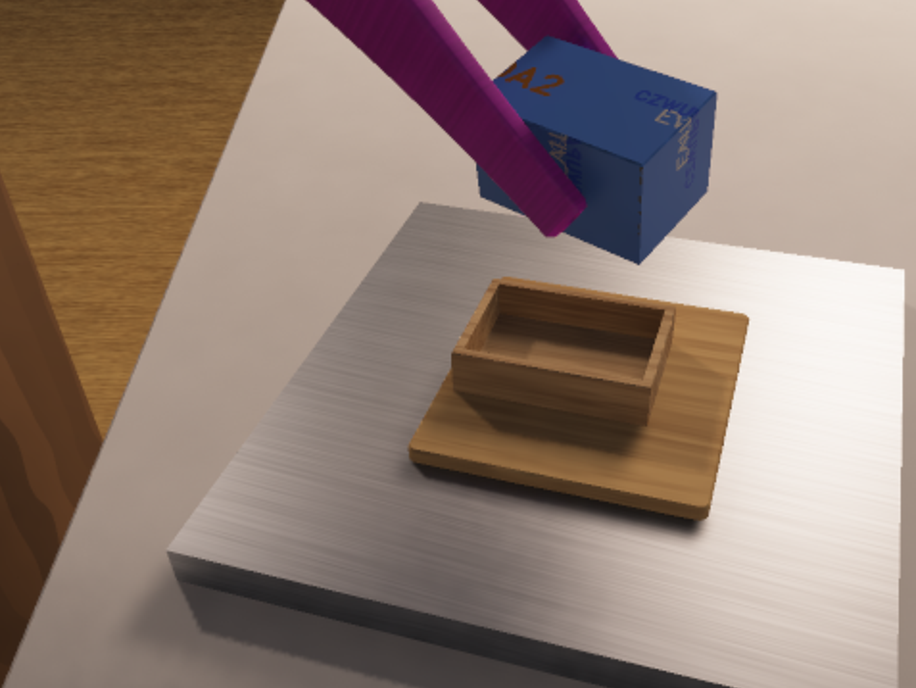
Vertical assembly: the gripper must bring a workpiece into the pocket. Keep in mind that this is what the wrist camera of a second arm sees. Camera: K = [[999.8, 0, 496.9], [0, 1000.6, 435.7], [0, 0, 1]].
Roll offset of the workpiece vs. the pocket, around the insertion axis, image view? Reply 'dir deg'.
cw 20.6

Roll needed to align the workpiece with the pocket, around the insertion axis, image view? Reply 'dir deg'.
ccw 20.6

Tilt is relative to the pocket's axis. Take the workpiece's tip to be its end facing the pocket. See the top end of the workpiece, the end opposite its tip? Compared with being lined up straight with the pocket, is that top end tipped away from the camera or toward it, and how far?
Toward the camera, 10.5 degrees.

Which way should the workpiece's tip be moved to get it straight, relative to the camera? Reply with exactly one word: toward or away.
toward

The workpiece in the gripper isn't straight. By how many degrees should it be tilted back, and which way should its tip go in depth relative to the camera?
10.5°, tip toward the camera

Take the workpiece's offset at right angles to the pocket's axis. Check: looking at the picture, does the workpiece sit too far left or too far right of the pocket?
Too far right

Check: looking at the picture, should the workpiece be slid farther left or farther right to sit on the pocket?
Farther left

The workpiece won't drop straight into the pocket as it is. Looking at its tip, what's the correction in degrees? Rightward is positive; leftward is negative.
-3.0°

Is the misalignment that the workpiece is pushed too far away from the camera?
Yes

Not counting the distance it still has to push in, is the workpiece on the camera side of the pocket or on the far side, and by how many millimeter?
On the far side, 5.0 mm.
